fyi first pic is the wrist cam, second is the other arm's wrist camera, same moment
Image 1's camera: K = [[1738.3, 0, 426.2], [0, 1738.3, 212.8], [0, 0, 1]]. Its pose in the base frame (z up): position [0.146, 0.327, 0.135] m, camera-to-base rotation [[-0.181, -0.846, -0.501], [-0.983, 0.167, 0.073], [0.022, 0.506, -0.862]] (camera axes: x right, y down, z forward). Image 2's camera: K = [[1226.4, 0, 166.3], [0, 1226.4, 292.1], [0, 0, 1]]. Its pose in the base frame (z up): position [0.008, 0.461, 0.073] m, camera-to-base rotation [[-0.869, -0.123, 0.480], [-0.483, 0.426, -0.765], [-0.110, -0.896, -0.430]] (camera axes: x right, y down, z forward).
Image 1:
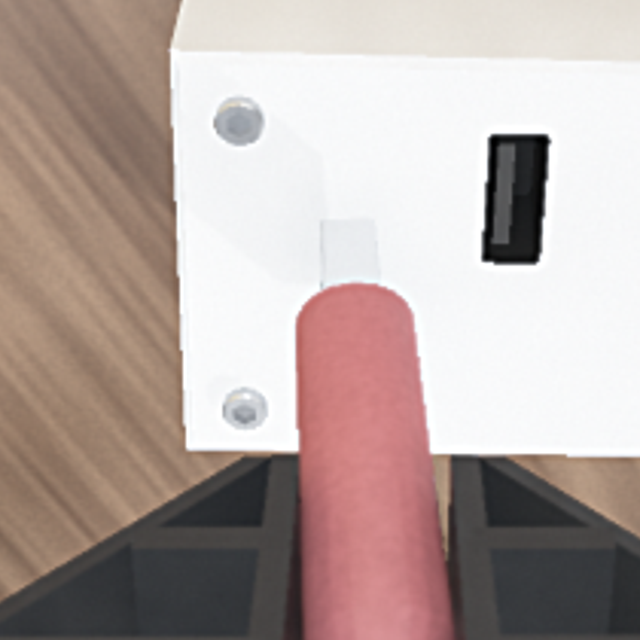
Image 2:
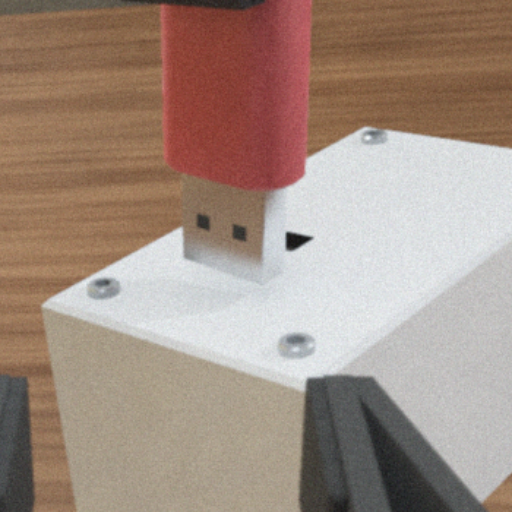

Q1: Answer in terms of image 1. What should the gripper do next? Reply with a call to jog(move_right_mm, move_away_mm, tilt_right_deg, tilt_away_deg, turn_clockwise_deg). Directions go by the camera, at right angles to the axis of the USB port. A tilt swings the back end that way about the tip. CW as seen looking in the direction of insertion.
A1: jog(14.2, -5.0, -3, -4, 1)

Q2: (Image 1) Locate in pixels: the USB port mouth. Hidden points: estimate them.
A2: (515, 200)

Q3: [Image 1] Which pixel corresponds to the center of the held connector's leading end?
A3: (347, 276)

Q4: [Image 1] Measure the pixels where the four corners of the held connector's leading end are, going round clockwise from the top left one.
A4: (319, 217), (375, 216), (374, 332), (321, 333)

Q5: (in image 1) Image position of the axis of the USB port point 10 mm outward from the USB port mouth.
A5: (523, 264)

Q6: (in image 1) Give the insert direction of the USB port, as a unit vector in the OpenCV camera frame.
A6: [-0.02, -0.51, 0.86]

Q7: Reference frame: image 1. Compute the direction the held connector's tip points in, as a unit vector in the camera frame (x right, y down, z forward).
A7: [-0.08, -0.56, 0.82]

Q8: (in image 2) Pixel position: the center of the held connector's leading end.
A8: (232, 266)

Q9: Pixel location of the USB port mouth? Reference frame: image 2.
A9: (264, 235)

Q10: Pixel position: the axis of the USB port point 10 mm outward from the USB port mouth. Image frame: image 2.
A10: (258, 162)

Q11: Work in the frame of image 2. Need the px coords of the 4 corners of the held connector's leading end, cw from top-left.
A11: (181, 259), (205, 248), (285, 273), (262, 286)

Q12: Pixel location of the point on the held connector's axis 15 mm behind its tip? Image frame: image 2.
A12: (233, 144)

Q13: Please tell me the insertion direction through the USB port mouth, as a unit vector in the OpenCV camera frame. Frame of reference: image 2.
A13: [0.11, 0.90, 0.43]

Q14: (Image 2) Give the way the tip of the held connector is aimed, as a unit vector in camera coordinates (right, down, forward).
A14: [0.02, 0.90, 0.43]

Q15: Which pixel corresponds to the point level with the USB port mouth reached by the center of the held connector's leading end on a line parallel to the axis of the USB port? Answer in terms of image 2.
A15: (234, 286)

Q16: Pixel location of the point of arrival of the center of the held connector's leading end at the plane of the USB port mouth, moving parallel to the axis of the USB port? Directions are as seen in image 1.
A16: (348, 259)

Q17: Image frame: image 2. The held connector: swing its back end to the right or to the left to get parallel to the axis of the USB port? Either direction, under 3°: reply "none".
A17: left

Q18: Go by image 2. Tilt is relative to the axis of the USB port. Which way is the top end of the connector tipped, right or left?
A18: It's tipped right.
